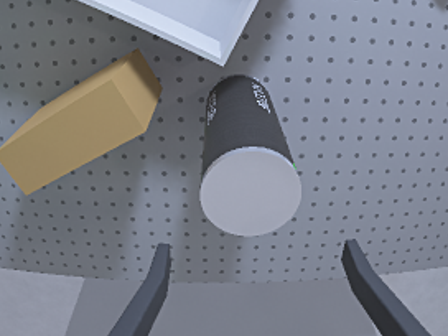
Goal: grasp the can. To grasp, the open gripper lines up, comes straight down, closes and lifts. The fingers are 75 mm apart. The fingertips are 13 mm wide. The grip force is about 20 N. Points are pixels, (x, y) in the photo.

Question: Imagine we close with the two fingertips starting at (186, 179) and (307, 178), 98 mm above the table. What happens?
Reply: It's held firmly, and lifts cleanly.
